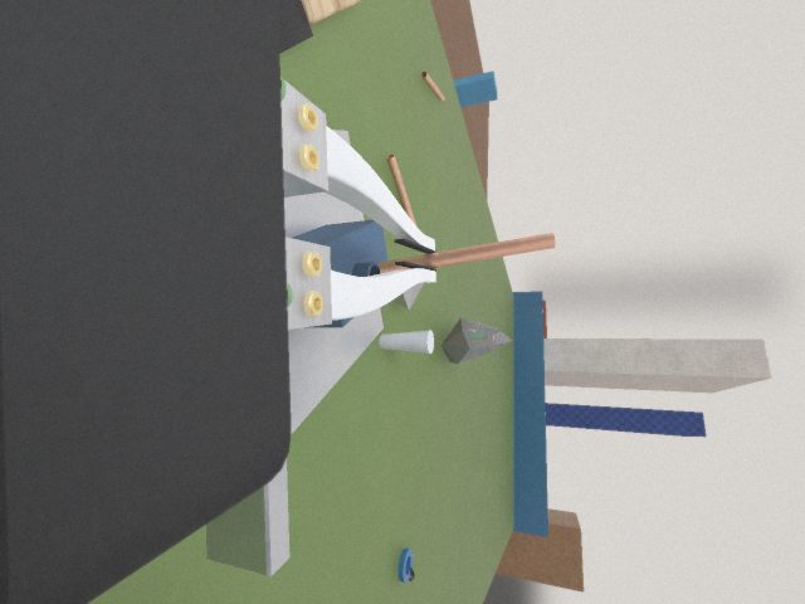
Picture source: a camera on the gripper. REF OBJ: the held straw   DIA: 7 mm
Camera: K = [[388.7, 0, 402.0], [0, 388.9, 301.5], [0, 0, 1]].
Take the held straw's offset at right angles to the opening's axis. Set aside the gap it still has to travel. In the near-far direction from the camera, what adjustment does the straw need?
Move it nearer the camera.
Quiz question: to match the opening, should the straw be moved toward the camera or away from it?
Toward it
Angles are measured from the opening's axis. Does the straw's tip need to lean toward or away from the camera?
It needs to lean away from the camera.
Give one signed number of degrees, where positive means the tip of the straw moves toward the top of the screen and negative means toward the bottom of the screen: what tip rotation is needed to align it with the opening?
6
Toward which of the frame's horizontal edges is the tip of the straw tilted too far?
Toward the bottom edge
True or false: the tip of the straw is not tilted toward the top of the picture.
True
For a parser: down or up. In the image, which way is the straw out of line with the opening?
up
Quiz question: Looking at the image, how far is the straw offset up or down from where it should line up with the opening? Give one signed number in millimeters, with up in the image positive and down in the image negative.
+3.4 mm
